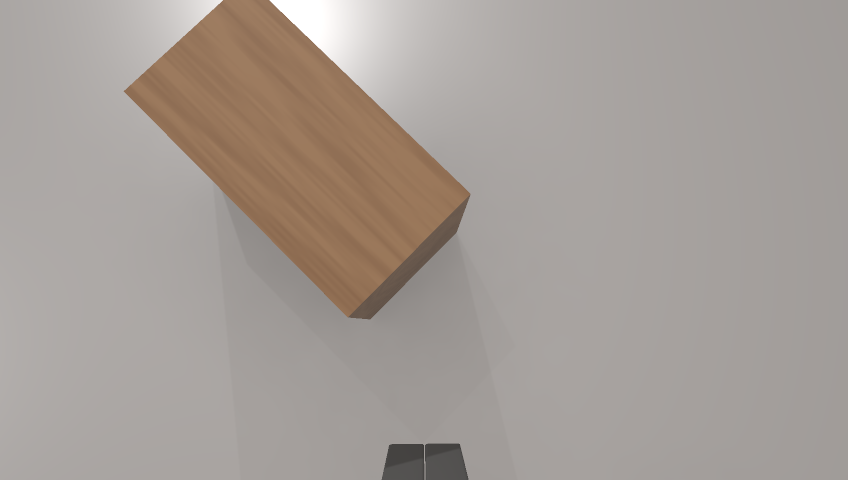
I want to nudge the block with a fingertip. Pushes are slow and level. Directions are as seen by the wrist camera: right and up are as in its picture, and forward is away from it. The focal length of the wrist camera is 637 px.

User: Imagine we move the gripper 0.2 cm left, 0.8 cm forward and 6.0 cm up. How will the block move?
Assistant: It slides, and turns counterclockwise by about 25° (seen from above).

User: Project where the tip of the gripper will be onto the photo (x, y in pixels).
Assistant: [417, 171]

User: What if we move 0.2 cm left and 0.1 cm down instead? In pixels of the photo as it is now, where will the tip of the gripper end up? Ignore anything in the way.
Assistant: [416, 479]
